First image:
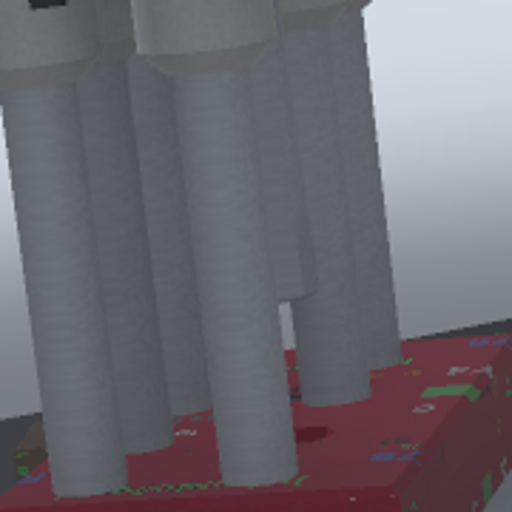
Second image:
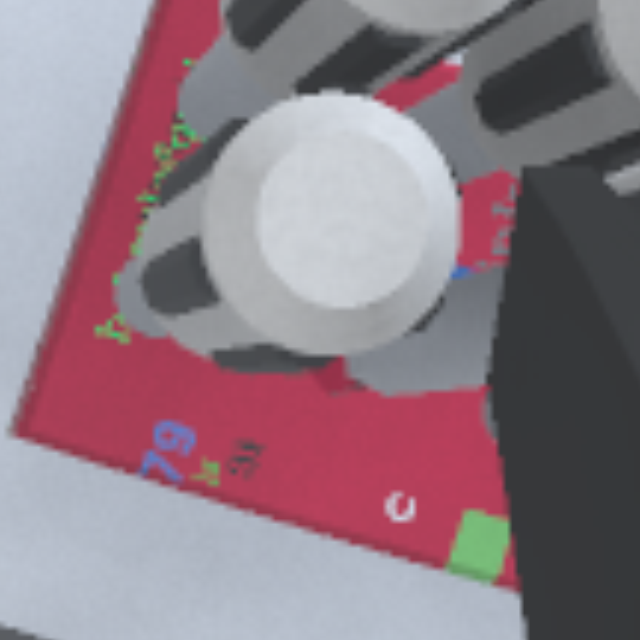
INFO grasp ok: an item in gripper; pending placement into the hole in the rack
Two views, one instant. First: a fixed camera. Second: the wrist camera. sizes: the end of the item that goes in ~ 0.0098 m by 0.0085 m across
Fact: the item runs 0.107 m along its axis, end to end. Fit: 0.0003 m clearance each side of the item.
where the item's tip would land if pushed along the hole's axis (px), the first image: (300, 435)
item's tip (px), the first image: (283, 298)
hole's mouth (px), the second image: (344, 353)
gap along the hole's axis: 18.8 mm
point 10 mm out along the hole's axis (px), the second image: (364, 350)
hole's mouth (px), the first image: (300, 435)
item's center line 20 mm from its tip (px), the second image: (436, 338)
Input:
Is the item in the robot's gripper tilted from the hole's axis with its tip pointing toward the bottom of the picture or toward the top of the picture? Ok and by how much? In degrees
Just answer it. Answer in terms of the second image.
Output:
1° down
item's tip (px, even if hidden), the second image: (383, 348)
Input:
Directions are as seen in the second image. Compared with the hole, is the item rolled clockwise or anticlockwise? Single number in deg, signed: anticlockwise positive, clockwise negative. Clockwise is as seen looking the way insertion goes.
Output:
19
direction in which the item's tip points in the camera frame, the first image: [0.14, 0.98, 0.17]
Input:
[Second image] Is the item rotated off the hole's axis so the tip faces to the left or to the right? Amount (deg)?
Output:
1° left
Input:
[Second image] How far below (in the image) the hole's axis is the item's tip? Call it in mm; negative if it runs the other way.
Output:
0.0
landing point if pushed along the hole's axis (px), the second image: (344, 352)
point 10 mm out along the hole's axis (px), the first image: (291, 362)
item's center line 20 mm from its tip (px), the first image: (262, 150)
